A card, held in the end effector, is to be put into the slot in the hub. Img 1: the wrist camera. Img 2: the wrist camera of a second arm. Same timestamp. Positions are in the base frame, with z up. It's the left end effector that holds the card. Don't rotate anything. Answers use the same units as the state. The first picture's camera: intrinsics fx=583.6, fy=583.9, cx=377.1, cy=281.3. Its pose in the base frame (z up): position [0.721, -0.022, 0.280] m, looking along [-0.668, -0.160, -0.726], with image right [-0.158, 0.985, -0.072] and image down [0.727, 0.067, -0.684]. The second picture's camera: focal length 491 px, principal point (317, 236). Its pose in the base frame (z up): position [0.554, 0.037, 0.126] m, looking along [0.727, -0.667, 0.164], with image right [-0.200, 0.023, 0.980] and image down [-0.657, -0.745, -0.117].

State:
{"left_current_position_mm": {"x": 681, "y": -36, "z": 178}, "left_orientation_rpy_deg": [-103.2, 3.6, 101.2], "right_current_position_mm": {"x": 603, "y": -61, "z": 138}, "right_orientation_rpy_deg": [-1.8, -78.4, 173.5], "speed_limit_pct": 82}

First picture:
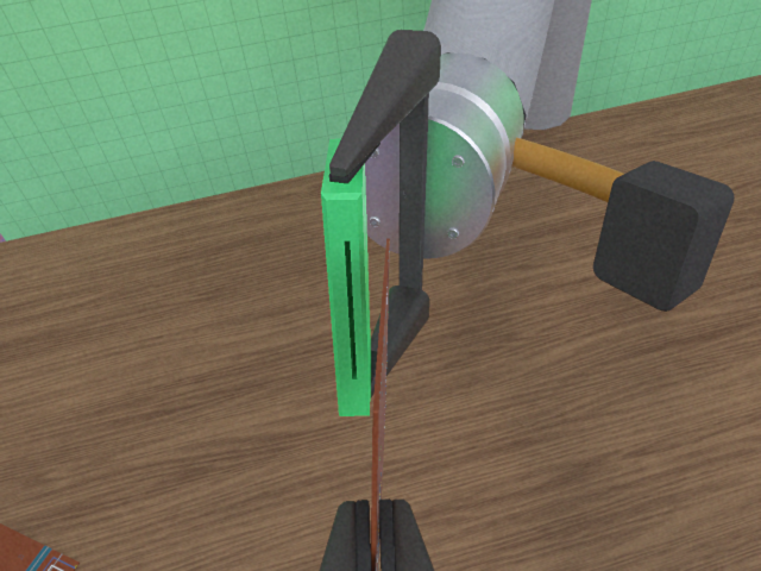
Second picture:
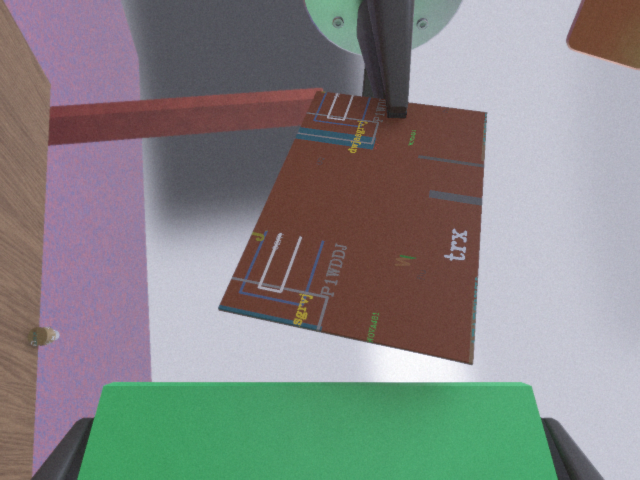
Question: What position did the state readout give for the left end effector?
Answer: {"x": 681, "y": -36, "z": 178}
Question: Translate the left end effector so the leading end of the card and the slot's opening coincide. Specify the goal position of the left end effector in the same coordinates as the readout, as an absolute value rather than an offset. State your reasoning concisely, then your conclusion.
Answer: Now at {"x": 681, "y": -36, "z": 178}
Move by {"x": -4, "y": -12, "z": -3}
x: 681 - 4 = 677
y: -36 - 12 = -48
z: 178 - 3 = 175
=> {"x": 677, "y": -48, "z": 175}
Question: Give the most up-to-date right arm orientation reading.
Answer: [-1.8, -78.4, 173.5]
